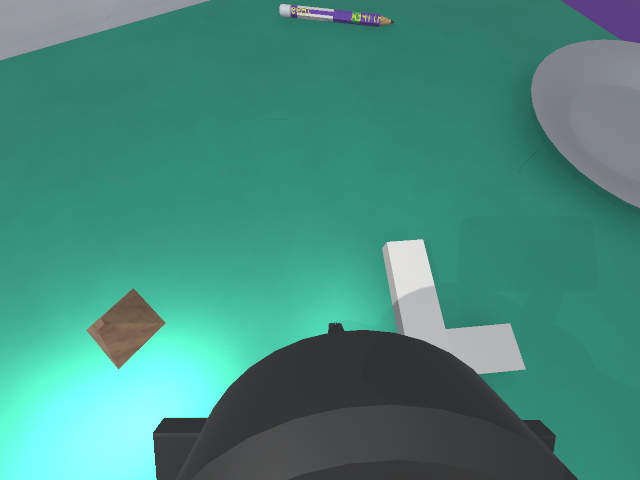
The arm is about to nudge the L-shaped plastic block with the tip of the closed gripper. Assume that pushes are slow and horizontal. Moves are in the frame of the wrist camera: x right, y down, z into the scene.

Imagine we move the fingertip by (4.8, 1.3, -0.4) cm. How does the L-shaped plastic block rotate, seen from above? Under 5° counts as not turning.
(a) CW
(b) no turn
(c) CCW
c

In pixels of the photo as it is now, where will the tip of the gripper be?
(421, 352)

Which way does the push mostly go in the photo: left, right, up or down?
right

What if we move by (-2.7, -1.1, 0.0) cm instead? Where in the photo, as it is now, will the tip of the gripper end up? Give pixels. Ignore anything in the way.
(288, 306)
